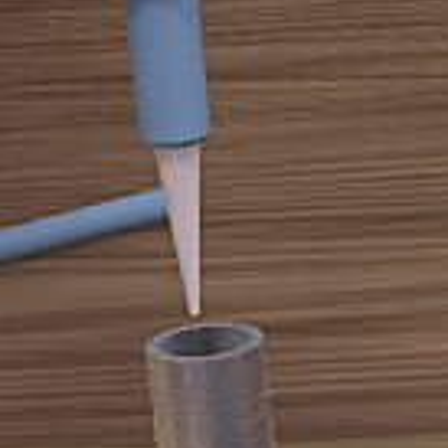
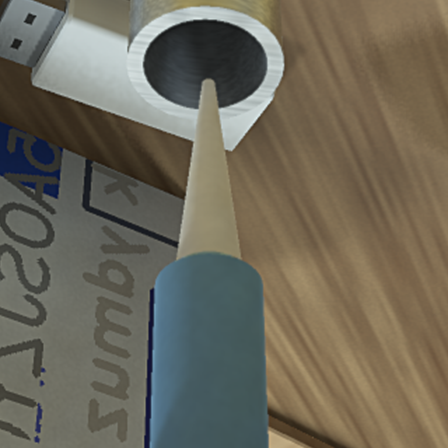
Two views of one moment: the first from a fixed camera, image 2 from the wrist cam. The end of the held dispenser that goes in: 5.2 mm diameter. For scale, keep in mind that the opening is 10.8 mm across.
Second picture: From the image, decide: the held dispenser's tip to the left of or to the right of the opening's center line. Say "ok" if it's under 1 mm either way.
ok

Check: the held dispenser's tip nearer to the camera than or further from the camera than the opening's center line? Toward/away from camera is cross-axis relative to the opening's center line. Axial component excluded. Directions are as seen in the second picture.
nearer

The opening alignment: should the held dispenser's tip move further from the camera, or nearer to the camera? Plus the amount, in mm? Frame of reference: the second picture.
further, 1.1 mm
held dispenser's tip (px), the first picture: x=194, y=313
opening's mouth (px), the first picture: x=204, y=341
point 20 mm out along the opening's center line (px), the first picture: x=186, y=174
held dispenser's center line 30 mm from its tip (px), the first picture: x=167, y=58
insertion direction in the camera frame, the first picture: [0.09, 0.95, 0.29]
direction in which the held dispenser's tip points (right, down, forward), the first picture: [0.09, 0.95, 0.29]
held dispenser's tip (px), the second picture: x=208, y=83
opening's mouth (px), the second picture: x=205, y=66
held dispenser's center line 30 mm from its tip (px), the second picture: x=209, y=387
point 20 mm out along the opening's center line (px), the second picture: x=204, y=247
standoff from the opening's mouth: 3.2 mm
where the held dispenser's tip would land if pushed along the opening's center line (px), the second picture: x=208, y=56
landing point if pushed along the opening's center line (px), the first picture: x=197, y=340

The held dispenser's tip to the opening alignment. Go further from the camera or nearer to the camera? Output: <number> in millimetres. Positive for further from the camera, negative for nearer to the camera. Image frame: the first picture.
-0.8

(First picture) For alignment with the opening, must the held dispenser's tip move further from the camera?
no
